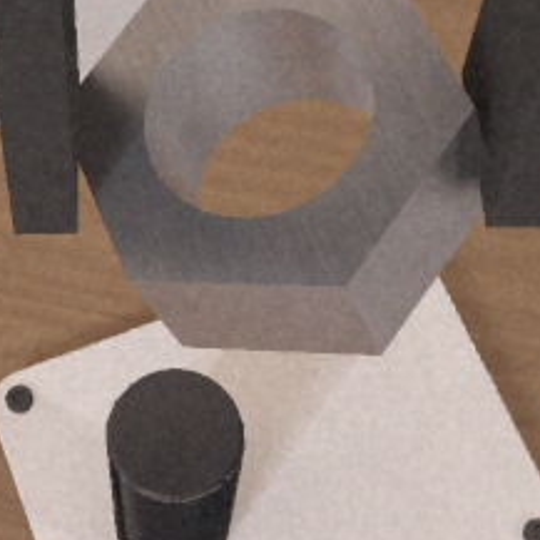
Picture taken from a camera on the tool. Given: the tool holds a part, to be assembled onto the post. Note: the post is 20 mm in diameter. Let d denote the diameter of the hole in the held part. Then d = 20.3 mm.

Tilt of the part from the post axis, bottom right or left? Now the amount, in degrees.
17.0 degrees right
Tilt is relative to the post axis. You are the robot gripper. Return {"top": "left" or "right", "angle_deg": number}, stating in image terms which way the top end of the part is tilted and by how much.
{"top": "left", "angle_deg": 17.0}
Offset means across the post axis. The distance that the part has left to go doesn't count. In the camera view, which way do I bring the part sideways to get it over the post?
To the left
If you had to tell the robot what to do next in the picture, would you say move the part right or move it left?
I'd say move it left.
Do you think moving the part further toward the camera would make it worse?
No
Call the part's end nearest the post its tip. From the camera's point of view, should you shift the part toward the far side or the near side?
The near side
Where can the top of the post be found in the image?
(175, 432)
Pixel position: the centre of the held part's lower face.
(299, 192)
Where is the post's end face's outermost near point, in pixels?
(167, 495)
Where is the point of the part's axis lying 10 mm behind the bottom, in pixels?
(275, 146)
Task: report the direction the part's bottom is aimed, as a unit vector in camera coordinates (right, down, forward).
[0.30, 0.44, 0.84]
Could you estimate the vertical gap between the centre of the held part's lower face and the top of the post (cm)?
7.76
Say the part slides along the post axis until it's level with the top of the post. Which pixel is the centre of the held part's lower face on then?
(253, 428)
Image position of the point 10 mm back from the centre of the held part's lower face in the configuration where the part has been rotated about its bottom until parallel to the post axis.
(308, 145)
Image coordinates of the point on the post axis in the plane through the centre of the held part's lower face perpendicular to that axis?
(184, 198)
